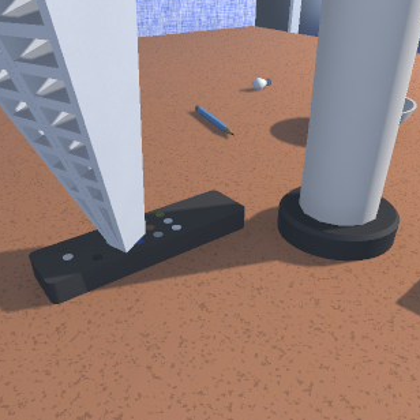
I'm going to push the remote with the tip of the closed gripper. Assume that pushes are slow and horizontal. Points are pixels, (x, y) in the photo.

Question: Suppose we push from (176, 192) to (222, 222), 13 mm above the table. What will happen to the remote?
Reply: It slides, and turns clockwise by about 30° (seen from above).
